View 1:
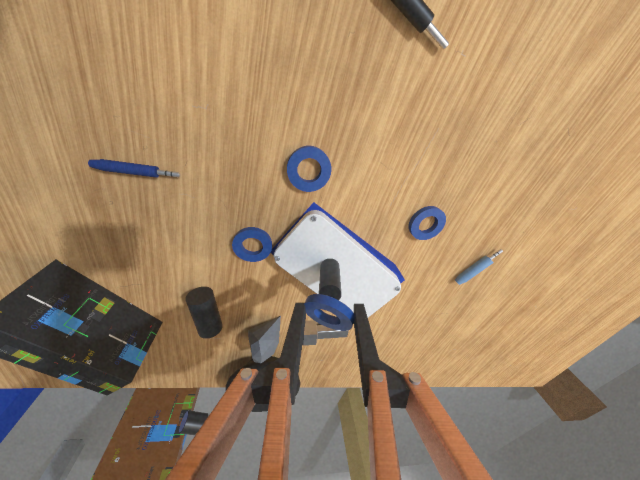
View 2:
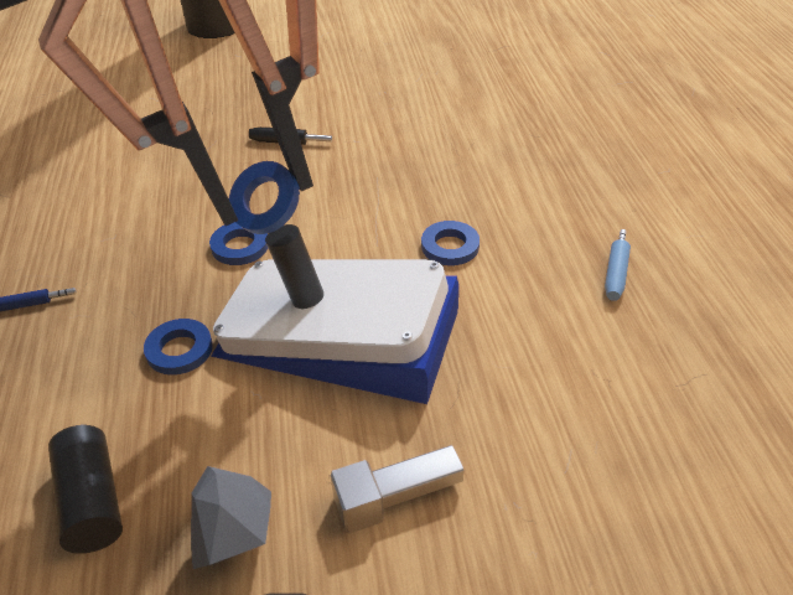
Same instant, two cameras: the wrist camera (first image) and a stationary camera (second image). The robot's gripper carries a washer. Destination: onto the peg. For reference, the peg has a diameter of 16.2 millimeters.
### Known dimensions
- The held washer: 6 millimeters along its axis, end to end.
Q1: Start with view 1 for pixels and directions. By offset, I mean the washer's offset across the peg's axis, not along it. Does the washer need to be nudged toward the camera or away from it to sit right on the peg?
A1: Away from it
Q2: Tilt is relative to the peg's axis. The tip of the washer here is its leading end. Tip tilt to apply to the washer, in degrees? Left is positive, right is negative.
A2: +21°
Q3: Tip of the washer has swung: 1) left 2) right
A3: 2
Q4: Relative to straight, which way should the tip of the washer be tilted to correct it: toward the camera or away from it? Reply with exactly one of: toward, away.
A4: away
